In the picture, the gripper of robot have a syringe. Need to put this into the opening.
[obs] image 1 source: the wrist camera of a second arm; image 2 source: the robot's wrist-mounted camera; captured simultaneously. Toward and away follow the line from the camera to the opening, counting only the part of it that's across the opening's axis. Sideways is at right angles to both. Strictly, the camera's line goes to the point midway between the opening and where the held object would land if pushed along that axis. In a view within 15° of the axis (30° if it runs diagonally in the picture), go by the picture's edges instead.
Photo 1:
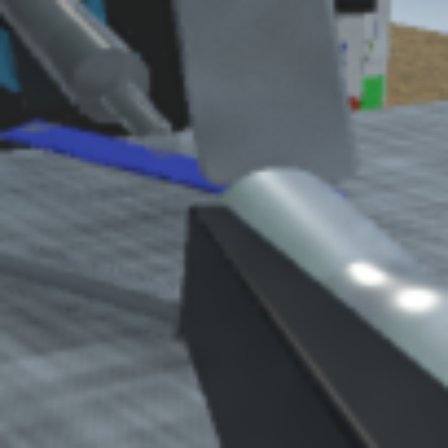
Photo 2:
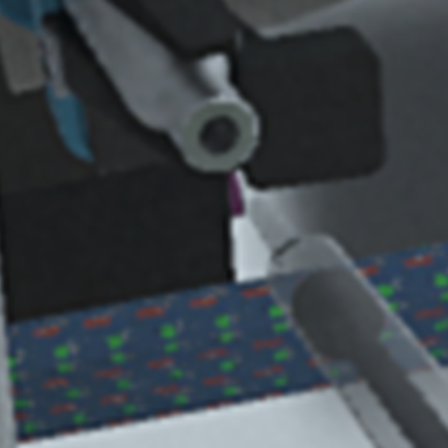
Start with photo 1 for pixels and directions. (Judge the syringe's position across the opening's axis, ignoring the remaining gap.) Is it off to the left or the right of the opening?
left

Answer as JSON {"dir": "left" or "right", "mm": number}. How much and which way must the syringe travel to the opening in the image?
{"dir": "right", "mm": 1.8}

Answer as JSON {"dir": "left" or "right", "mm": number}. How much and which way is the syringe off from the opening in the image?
{"dir": "left", "mm": 1.8}

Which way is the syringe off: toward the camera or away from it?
Away from the camera, 1.6 mm.

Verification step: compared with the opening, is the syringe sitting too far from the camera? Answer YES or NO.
YES
